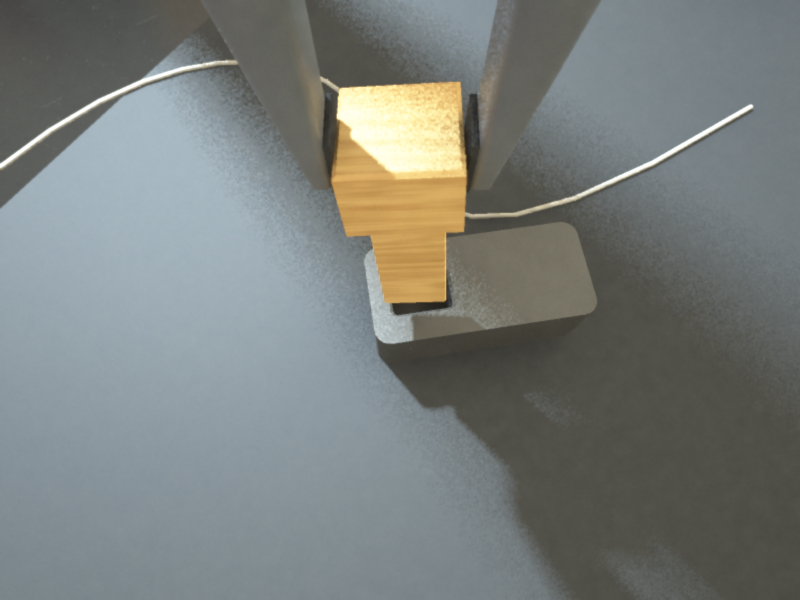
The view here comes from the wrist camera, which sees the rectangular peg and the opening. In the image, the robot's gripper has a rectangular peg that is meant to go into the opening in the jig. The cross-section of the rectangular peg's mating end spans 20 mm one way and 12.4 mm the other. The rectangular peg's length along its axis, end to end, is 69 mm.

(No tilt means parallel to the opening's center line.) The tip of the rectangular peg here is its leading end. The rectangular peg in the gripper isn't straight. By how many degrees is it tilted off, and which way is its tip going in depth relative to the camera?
8°, tip toward the camera
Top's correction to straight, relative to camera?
8° toward the camera.
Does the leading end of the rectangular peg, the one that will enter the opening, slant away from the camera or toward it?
toward
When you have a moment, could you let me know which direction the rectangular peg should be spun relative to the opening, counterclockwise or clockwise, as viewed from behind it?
Counterclockwise
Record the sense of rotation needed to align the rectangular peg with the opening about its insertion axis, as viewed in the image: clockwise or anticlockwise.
anticlockwise
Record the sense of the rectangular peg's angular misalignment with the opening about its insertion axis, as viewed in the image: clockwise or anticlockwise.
clockwise
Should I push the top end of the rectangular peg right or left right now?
Right
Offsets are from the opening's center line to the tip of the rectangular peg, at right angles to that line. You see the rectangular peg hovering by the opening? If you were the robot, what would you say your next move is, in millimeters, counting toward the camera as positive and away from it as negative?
-4.6 mm
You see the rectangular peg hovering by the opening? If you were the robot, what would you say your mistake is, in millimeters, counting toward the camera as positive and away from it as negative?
+4.6 mm
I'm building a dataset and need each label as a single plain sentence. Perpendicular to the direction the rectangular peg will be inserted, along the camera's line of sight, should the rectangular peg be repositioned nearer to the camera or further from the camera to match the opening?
It should be repositioned further from the camera.
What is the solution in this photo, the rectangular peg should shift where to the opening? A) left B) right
B
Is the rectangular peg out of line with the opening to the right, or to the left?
left
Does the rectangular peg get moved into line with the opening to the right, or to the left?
right
